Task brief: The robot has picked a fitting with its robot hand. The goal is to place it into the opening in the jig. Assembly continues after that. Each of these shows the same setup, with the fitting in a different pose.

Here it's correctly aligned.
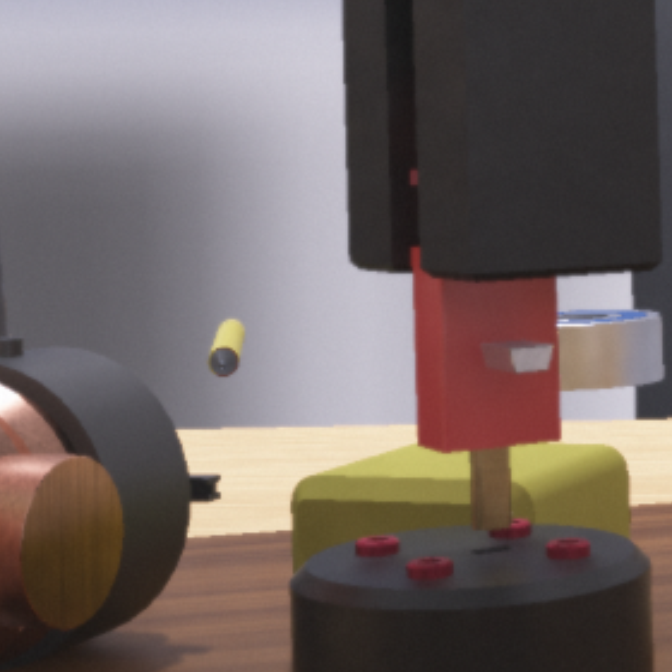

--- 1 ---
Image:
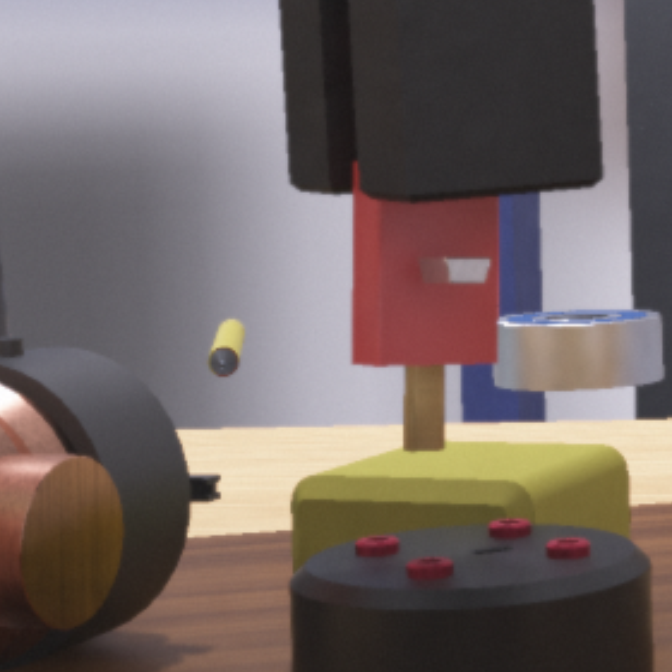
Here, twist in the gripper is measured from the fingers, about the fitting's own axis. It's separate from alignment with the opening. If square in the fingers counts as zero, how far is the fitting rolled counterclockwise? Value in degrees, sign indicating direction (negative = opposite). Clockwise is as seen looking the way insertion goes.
0

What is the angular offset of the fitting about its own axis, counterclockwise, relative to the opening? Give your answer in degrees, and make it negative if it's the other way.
0

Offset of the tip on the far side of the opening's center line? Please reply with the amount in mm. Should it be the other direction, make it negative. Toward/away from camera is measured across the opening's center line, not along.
-3

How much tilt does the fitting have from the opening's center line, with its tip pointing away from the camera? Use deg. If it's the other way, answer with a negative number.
-3
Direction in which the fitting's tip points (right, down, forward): [0.00, 1.00, -0.07]

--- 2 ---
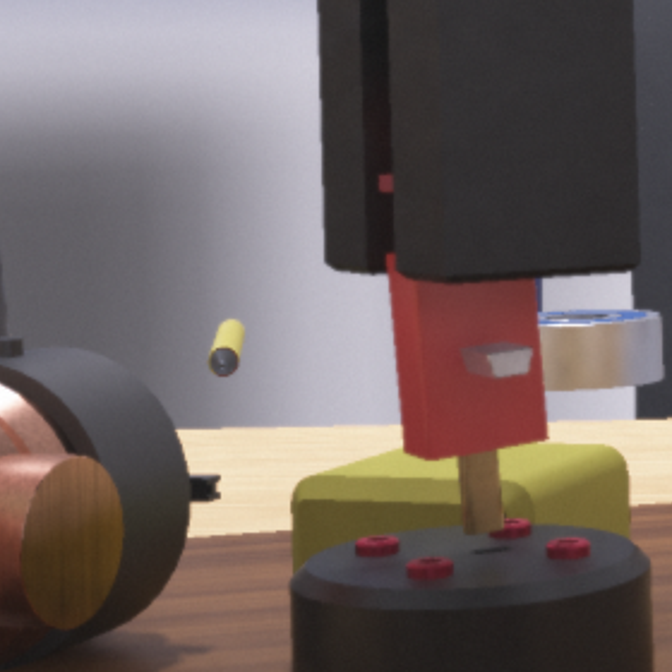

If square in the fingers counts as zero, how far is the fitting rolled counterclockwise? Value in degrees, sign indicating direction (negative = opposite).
-1

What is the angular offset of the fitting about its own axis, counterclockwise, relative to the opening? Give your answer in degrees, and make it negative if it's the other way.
-1

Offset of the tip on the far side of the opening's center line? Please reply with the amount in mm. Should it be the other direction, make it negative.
-2

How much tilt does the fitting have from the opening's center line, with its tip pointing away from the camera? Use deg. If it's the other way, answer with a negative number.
2
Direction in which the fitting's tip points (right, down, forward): [0.08, 1.00, 0.04]

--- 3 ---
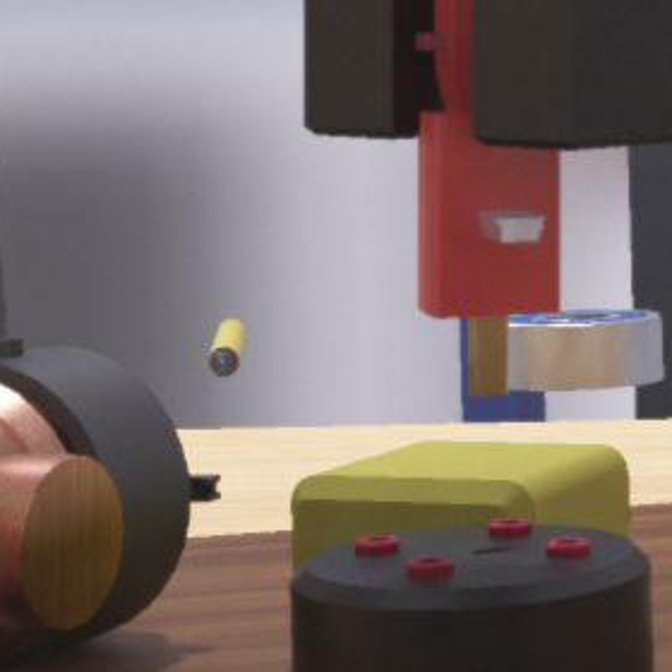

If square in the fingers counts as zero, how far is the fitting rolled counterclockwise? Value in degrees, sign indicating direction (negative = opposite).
-32

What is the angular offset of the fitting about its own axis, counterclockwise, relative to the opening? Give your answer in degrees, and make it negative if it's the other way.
-7

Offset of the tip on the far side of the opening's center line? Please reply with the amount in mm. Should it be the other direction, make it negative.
0

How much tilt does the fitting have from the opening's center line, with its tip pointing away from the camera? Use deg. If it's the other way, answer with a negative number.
4
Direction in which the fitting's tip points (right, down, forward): [-0.01, 1.00, 0.06]
